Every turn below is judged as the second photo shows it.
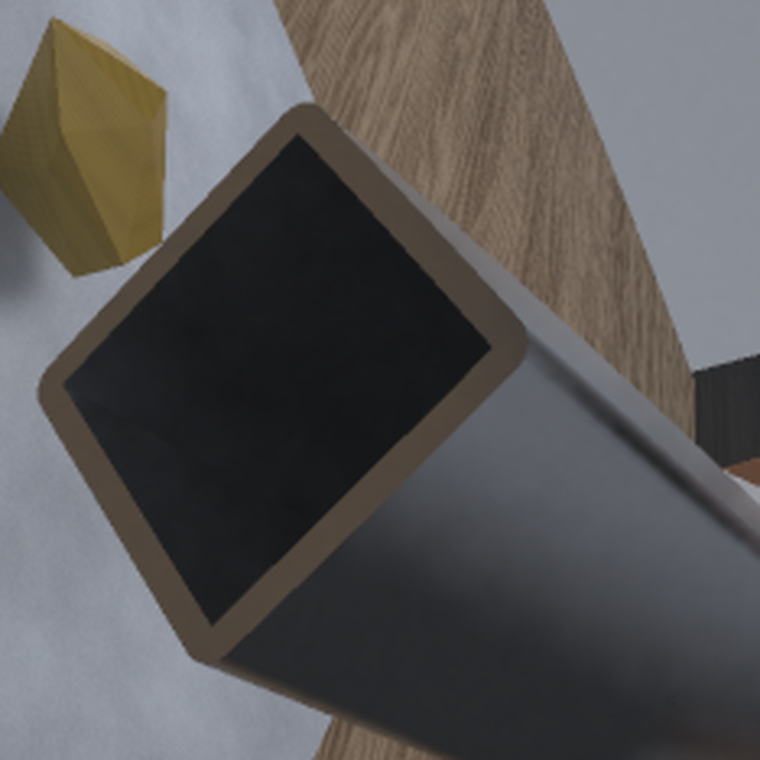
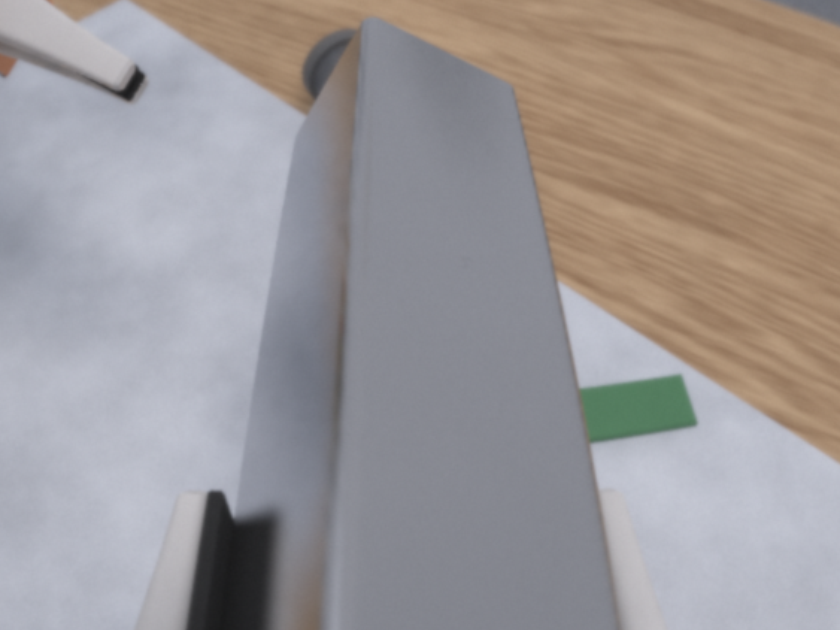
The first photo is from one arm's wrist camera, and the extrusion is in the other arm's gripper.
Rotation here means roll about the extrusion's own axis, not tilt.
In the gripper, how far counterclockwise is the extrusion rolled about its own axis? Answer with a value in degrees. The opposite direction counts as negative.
-29

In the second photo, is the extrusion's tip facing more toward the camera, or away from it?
Away

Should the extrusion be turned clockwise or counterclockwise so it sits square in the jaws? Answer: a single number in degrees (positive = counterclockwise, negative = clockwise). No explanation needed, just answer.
29
